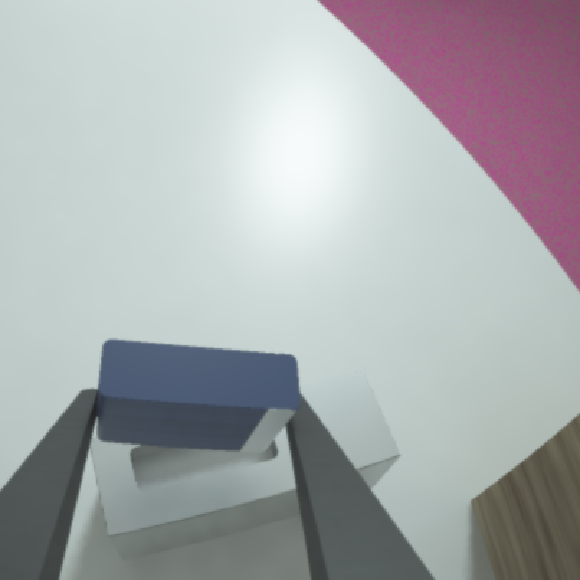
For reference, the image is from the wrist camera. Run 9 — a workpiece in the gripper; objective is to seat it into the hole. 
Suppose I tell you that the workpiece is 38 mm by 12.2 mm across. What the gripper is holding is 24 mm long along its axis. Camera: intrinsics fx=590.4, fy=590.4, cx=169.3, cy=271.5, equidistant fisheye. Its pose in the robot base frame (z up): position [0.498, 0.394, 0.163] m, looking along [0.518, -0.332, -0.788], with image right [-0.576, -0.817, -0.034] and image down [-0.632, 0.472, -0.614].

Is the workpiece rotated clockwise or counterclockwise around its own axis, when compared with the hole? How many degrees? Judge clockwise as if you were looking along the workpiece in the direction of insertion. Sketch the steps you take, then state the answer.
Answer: Across its bottom, its midline runs from [98, 415] to [266, 427]
Matched to the hole, that would run from [99, 437] to [262, 407]
So it's rolled about 16° clockwise
So: 16 degrees clockwise
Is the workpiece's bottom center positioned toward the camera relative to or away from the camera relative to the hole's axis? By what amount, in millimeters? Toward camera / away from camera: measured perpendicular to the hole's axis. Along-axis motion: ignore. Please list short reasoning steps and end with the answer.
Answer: Bottom at [183, 422], hole at [204, 453]
Gap along the axis ≈ 27.9 mm
Pushed straight in, it lands at [185, 463]
Its miss has a component of 10.2 px toward the camera
Scale that way ≈ 3.5 px/mm
Offset = 10.2 / 3.5 = 2.9 mm
So: 2.9 mm toward
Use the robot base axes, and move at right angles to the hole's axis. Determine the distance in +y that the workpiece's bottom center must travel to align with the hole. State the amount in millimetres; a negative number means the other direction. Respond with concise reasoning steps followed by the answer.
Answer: Move right ≈ 5.0 mm, along [-0.60, -0.80, 0.00]
Move away from the camera ≈ 2.9 mm, along [0.80, -0.60, 0.00]
y: 5.0 × -0.8 + 2.9 × -0.6 = -5.7 mm
So: -5.7
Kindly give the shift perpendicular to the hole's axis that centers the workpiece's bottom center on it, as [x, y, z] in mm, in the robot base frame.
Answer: [-0.7, -5.7, 0.0]
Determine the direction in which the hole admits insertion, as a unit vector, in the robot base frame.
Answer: [0.00, 0.00, -1.00]
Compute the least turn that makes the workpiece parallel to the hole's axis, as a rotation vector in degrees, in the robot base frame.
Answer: [-6, 6, 0]
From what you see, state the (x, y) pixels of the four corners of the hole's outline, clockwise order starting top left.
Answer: [128, 448], [265, 415], [280, 457], [138, 493]
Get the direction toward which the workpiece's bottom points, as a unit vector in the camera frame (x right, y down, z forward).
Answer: [-0.12, 0.59, 0.80]
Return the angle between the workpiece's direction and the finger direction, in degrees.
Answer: 58
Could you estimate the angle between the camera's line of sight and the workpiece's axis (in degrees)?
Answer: 23
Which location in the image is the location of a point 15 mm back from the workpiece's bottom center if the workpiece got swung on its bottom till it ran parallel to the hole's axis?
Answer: [182, 393]
